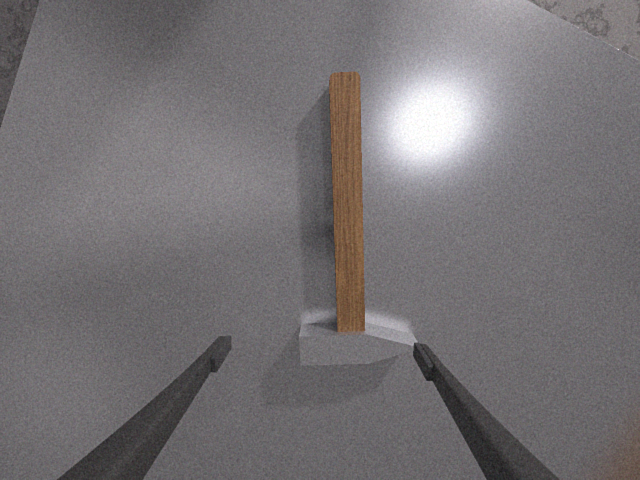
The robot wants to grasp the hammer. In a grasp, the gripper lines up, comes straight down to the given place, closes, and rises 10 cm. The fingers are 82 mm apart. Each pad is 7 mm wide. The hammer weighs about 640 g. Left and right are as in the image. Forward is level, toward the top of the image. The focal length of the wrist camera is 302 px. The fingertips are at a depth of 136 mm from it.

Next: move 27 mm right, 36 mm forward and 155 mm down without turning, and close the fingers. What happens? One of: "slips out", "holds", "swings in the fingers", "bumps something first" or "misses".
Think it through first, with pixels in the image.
Open fingertips: (310, 228) and (397, 231)
Their height above the table: 6 mm
Way in: clear.
The fingers overlap it by 15 mm from their tips.
Width at the pads: 25 mm
Once gripped, the pads press on it head-on.
Weight: about 640 g
Center of mass: (347, 327), 94 mm horizontally from the middle of where it's gripped
That's more twist than the pads can resist.
Answer: swings in the fingers

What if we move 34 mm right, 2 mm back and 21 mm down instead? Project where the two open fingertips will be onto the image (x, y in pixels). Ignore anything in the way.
(309, 326) and (467, 332)

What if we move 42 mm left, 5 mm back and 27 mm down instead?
(171, 325) and (320, 330)
